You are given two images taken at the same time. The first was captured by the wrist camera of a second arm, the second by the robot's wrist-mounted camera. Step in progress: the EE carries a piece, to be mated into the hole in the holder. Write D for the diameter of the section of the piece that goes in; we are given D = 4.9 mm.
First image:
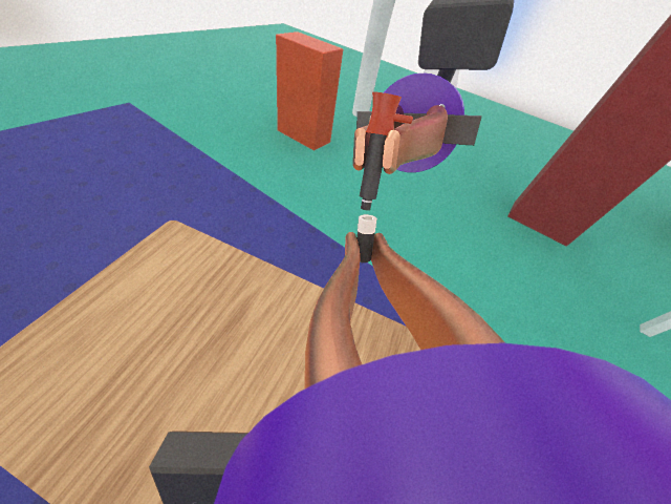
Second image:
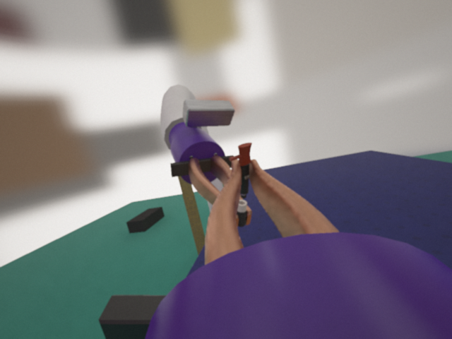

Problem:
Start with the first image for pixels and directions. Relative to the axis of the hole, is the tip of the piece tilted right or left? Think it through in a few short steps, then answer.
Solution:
Tip at x=365, y=209
30 mm back along its center line: x=378, y=142
If it were straight, that would be at x=372, y=142
The difference has a component of 5.3 px right
At about 2.32 px/mm, that's 5.3 / 2.32 = 2.3 mm
Its rear end leans asin(2.3 / 30) = 4° that way, so its tip points left
Answer: left
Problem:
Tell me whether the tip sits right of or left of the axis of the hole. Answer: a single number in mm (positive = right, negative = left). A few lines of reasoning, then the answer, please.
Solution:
Tip at x=365, y=209, hole at x=367, y=218
Gap along the axis ≈ 4.9 mm
Pushed straight in, it lands at x=364, y=218
Its miss has a component of 3.3 px left
Scale that way ≈ 2.04 px/mm
Offset = 3.3 / 2.04 = 1.6 mm
Answer: -1.6
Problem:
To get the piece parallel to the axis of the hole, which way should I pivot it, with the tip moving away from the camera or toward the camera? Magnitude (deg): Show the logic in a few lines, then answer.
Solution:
If it were straight, the piece would be seen about 71° from end-on
It's seen about 77° from end-on
Its rear end leans 77 - 71 = 6° away from the camera, so its tip points toward the camera
Answer: away, 6 degrees
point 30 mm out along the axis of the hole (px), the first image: x=375, y=154
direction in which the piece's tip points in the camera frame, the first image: [-0.13, 0.91, 0.39]
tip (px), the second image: x=243, y=196
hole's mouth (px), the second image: x=241, y=202
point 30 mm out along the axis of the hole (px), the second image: x=243, y=171
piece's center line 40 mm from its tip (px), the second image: x=244, y=155
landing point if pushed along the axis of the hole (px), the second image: x=243, y=201
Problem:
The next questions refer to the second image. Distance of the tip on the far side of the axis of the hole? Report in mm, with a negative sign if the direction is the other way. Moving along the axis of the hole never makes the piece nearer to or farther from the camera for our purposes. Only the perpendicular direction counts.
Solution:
1.8
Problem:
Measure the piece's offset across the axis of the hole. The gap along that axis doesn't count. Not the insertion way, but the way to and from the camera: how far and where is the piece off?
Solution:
1.8 mm too far from the camera
